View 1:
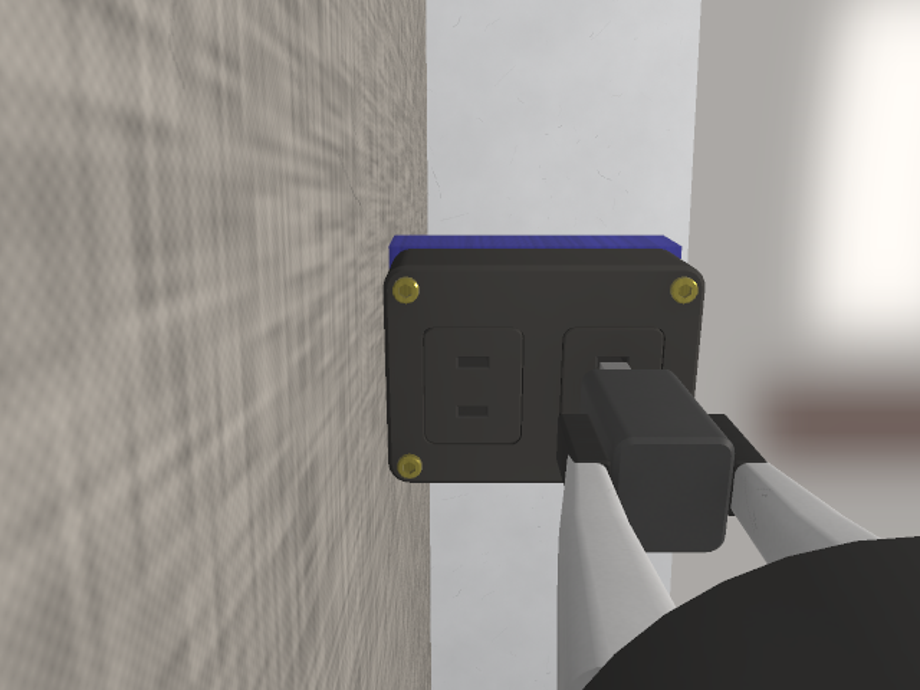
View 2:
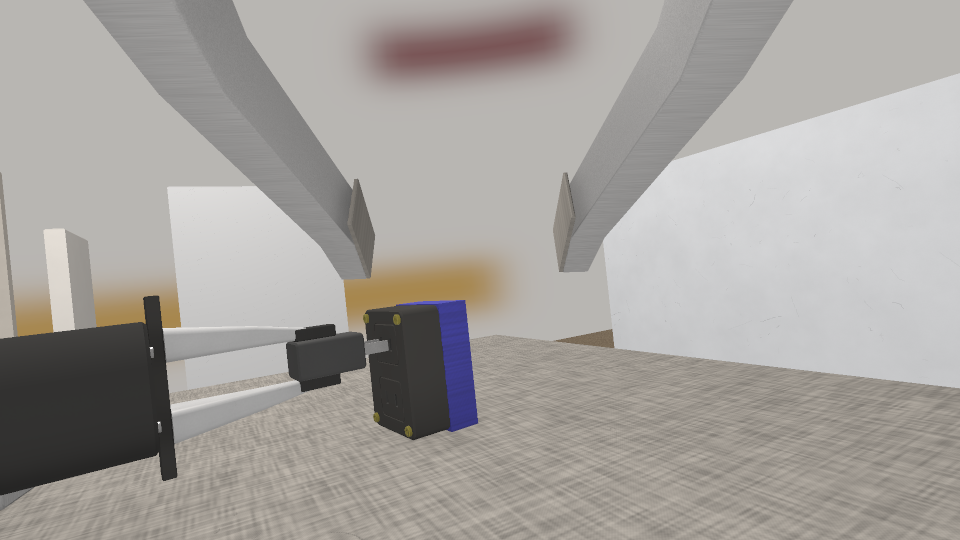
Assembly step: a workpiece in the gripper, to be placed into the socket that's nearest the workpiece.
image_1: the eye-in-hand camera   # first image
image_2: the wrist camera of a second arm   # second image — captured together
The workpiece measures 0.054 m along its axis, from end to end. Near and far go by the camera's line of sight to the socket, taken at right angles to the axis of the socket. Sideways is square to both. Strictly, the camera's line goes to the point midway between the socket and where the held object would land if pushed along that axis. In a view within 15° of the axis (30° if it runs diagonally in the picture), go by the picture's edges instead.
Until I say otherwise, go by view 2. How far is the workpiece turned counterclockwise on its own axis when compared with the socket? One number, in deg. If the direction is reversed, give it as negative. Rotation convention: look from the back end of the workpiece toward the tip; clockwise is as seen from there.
0
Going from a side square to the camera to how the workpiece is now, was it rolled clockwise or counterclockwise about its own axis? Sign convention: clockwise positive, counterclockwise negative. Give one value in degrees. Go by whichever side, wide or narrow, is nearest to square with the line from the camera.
8
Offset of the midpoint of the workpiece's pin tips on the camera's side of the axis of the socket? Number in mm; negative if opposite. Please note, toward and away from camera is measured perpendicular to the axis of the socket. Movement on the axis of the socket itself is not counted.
0.1
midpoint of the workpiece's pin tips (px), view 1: [611, 390]
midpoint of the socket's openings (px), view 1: [610, 387]
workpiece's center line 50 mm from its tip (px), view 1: [665, 487]
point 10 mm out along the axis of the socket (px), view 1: [619, 402]
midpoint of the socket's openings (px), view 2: [385, 344]
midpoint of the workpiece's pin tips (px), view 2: [383, 344]
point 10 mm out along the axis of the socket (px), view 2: [370, 346]
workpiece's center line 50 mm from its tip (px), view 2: [299, 360]
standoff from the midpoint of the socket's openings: 1.4 mm
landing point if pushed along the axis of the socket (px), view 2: [385, 344]
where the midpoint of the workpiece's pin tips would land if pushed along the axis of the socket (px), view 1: [610, 388]
